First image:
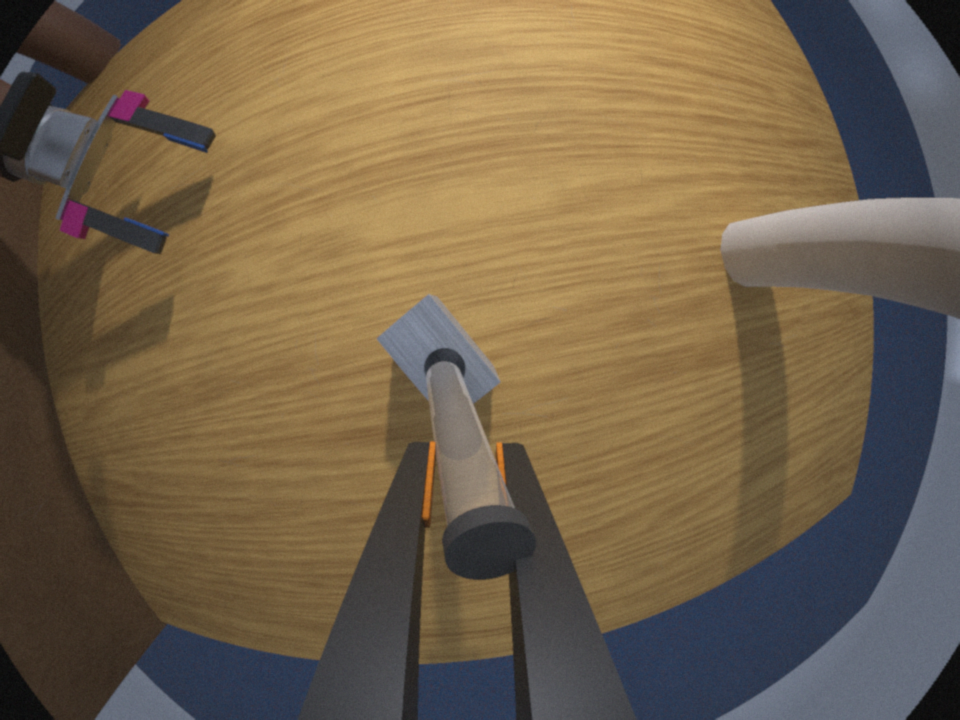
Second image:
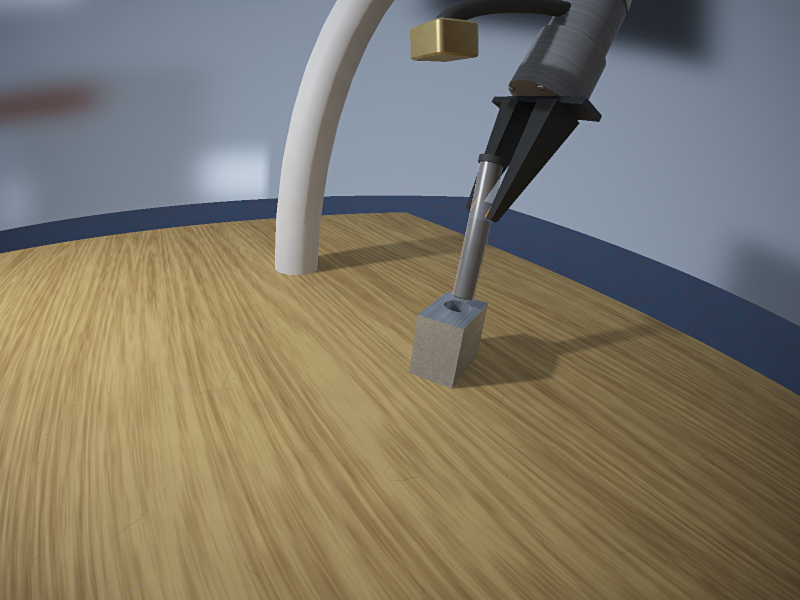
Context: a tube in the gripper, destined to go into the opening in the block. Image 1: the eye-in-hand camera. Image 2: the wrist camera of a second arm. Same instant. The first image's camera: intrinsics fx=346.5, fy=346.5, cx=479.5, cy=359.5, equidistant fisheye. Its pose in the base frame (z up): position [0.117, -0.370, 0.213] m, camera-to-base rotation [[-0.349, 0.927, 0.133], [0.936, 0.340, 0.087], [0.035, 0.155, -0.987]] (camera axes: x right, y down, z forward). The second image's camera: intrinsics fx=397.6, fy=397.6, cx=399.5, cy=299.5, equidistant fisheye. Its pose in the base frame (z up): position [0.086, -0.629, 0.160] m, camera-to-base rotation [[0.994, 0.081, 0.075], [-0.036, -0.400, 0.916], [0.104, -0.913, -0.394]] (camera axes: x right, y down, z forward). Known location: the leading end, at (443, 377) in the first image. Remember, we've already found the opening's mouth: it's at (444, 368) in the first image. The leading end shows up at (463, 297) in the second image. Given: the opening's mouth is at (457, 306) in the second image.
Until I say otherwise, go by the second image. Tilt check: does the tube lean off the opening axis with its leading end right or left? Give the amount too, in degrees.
left, 3°
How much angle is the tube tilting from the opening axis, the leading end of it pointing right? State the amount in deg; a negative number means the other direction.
-3
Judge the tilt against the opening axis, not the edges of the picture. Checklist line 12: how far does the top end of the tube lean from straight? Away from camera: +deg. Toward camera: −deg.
13°
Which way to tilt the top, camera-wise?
Toward the camera.
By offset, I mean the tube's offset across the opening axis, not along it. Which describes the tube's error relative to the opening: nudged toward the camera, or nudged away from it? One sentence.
It's nudged away from the camera.
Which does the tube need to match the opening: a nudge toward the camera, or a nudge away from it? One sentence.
It needs a nudge toward the camera.
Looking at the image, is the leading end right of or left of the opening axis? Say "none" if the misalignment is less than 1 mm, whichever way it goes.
right
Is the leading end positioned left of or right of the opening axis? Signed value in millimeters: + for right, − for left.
2.5
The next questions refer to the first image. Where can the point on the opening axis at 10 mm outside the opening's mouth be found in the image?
(443, 372)
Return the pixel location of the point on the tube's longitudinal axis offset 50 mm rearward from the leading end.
(457, 431)
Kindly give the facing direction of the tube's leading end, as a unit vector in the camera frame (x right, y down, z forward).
[-0.19, -0.32, 0.93]
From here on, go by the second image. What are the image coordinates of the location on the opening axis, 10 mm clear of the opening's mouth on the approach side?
(460, 293)
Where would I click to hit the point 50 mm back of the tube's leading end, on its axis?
(478, 229)
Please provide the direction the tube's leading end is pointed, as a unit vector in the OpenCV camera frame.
[-0.20, 0.96, 0.19]
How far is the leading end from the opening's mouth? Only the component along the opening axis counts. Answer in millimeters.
6.7 mm
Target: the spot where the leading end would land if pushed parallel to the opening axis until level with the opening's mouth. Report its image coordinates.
(461, 306)
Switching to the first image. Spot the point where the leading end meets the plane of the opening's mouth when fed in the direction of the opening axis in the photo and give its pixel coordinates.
(444, 374)
